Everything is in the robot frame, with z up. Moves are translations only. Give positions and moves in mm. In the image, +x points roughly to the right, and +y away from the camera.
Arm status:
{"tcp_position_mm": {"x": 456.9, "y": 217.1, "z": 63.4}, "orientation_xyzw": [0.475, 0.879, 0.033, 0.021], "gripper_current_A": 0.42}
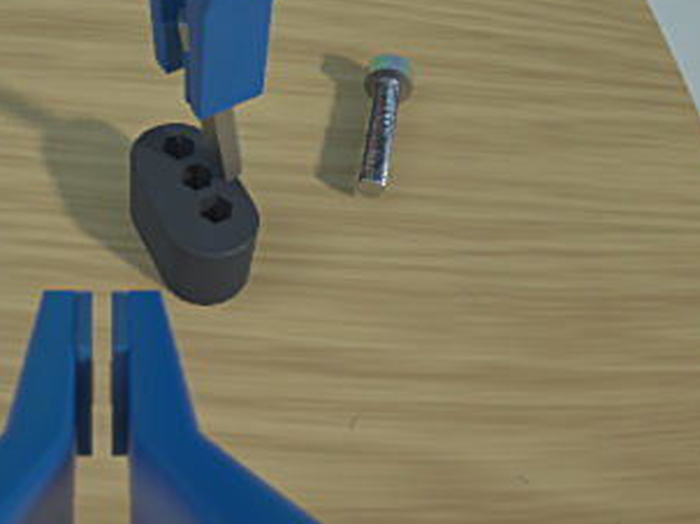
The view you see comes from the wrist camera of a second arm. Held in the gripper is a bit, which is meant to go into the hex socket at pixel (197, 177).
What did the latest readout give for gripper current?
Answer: 0.42 A

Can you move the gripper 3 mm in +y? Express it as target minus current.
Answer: {"x": 0.0, "y": 3.0, "z": 0.0}

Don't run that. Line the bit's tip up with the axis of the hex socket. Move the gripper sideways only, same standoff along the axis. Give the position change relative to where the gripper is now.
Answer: {"x": -7.3, "y": -1.8, "z": 0.0}
